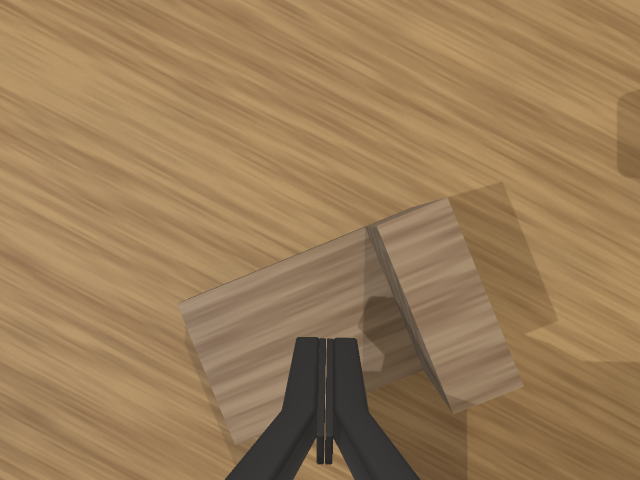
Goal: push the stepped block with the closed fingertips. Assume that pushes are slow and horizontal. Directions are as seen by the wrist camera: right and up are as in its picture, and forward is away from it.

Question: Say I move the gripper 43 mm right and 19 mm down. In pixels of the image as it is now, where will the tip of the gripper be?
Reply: (477, 421)

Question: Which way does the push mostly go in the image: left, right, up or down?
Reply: right

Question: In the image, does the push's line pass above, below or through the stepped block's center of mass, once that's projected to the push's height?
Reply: Below it

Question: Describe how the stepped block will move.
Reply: It slides, and turns counterclockwise by about 10° (seen from above).

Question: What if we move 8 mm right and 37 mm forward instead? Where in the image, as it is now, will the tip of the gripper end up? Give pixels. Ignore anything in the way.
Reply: (346, 328)

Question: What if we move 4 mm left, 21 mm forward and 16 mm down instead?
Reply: (314, 387)
